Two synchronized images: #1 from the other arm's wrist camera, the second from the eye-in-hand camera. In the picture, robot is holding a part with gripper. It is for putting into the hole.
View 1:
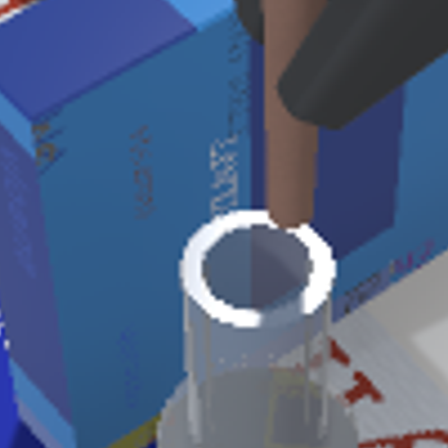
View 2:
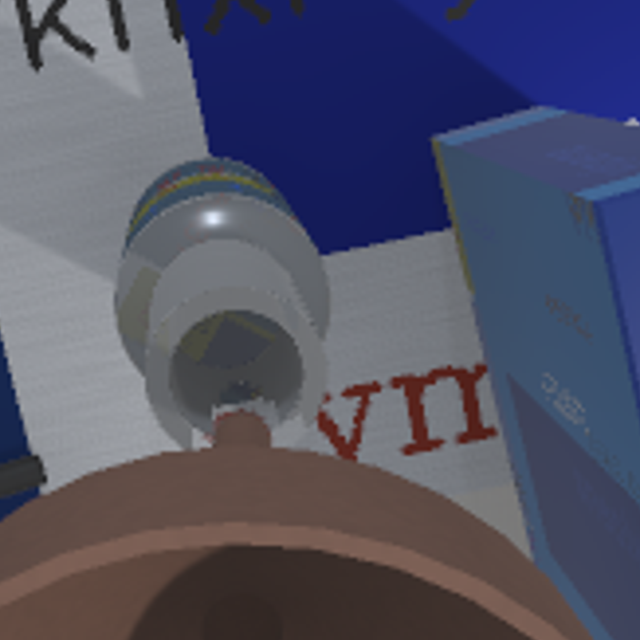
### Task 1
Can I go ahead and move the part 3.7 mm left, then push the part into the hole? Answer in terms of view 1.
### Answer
Not yet. Swing the part's tail end 3 degrees to the far side, pivoting on its tip. Then make that move, and guide it straight in.

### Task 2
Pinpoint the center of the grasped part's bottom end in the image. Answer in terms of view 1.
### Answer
(290, 211)

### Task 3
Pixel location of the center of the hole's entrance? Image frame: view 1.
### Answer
(257, 267)

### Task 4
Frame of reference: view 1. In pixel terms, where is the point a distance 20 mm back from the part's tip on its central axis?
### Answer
(292, 96)

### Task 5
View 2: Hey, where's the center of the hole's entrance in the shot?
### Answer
(236, 376)

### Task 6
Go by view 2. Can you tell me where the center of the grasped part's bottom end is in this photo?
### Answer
(242, 441)

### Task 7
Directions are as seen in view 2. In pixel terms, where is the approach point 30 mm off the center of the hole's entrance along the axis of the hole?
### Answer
(254, 473)

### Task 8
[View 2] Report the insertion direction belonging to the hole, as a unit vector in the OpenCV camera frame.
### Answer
[-0.05, -0.23, 0.97]

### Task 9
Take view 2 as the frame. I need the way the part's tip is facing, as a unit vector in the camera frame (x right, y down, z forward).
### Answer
[0.00, -0.21, 0.98]

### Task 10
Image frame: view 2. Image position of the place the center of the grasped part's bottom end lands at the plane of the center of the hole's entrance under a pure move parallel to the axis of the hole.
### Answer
(238, 417)

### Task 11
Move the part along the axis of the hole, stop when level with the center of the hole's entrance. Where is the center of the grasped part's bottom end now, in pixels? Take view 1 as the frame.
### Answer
(289, 255)

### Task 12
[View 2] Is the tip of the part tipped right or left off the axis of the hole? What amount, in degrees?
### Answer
Right, 3 degrees

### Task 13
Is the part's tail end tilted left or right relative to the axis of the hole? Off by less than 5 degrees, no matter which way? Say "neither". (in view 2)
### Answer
neither
